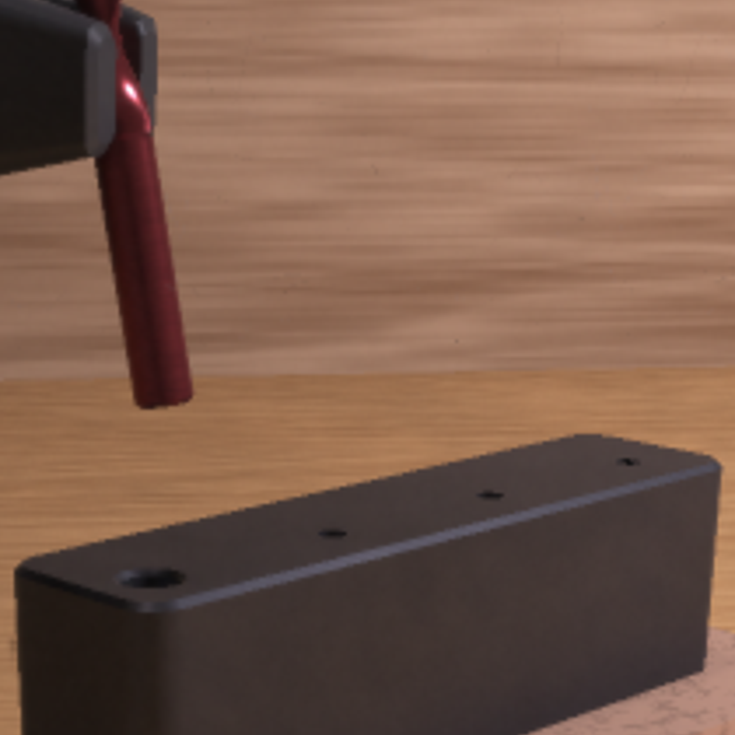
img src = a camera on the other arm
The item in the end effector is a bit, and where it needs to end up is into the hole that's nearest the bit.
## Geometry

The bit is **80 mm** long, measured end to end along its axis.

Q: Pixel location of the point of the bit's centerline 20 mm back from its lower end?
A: [141, 258]
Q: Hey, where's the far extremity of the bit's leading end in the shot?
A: [165, 404]
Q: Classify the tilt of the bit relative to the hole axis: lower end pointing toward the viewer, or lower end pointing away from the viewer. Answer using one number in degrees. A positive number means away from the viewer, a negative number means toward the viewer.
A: -7.7
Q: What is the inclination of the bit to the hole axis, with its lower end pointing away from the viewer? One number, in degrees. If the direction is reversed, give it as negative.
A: -7.7
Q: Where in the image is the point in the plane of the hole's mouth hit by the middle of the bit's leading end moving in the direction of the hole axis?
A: [168, 580]
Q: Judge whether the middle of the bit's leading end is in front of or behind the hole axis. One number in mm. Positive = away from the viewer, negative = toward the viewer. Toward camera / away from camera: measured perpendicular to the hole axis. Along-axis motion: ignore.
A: -1.2
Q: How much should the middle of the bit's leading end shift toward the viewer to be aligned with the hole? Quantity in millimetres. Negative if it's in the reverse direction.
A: -1.2
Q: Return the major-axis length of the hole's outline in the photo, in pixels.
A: 62
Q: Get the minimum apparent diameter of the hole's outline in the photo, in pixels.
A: 17
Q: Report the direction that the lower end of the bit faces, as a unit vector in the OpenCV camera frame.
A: [0.15, 0.95, 0.28]
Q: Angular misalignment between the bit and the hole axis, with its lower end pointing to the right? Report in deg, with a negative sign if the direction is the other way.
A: 8.3
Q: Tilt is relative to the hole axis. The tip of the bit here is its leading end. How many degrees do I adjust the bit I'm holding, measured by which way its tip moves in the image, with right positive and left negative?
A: -8.3°
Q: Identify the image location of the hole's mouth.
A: [150, 578]
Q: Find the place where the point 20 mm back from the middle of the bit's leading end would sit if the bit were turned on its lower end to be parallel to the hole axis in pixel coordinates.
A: [162, 258]
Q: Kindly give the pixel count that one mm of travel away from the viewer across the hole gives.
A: 1.9
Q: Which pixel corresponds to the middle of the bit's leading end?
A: [165, 405]
